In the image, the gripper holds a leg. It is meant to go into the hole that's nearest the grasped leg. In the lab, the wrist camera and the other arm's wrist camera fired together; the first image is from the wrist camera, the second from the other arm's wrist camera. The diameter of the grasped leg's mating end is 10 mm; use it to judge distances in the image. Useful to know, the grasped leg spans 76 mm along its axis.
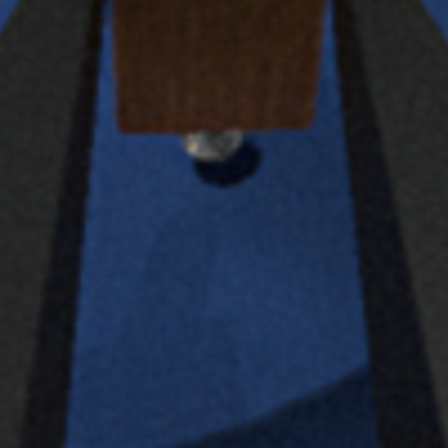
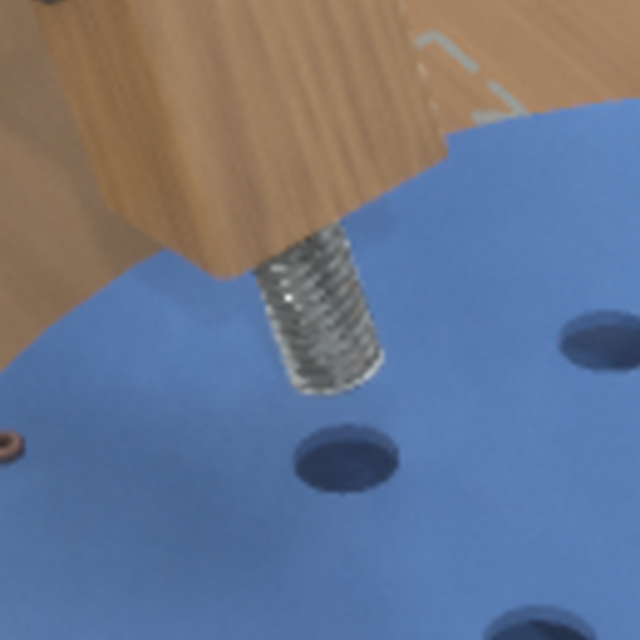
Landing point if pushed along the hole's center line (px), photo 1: [219, 172]
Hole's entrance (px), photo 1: [227, 158]
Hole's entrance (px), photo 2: [346, 458]
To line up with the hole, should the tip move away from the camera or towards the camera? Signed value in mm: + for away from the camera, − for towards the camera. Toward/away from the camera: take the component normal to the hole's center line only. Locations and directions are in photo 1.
2.3
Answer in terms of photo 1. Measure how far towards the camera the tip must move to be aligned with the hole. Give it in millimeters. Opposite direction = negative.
-2.3
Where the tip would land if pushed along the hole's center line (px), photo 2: [342, 441]
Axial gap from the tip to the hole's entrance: 9.2 mm
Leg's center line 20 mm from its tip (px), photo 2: [280, 200]
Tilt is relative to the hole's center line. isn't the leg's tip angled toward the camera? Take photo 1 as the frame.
no
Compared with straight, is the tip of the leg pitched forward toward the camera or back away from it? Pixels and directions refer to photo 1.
The tip is pitched back away from the camera.
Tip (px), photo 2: [338, 370]
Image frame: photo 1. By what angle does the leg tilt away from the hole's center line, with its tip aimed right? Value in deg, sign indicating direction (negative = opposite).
-6.6
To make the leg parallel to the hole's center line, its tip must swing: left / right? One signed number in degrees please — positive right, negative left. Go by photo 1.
6.6
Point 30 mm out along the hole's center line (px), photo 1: [200, 17]
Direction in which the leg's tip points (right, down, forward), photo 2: [0.28, 0.79, 0.55]
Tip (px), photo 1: [211, 131]
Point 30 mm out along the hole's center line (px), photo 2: [331, 213]
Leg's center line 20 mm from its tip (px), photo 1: [214, 57]
